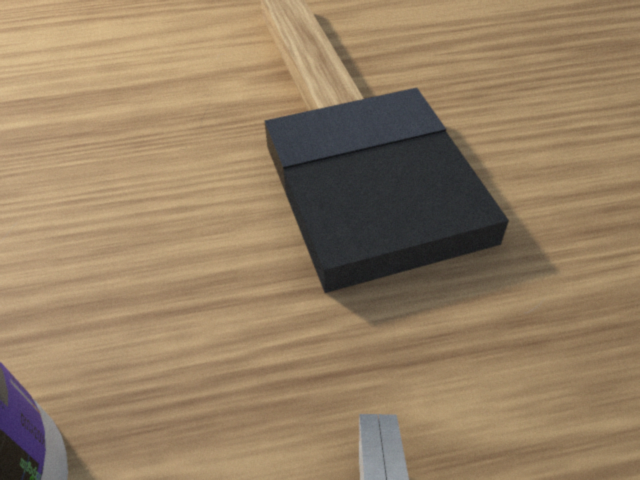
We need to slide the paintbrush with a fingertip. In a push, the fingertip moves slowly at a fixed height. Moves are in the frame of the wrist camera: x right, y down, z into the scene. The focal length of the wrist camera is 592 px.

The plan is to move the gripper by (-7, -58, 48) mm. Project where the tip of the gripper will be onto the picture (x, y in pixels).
(341, 210)

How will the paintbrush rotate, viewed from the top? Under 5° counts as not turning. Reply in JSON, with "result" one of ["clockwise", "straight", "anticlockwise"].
{"result": "straight"}
